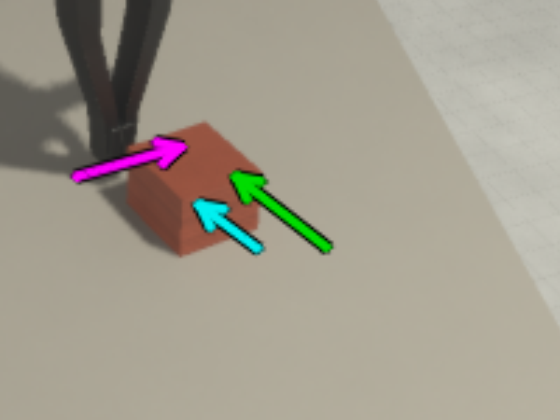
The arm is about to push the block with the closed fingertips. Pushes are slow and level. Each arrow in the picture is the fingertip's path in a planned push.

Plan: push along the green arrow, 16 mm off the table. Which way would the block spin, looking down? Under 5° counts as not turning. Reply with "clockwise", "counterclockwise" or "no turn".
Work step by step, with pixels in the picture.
The push goes from [326, 247] to [236, 176].
In the picture, it goes mostly left.
The center of mass is at [193, 187].
The push's line passes above the center of mass.
Pushing left, above the center of mass, turns it counterclockwise.
Answer: counterclockwise
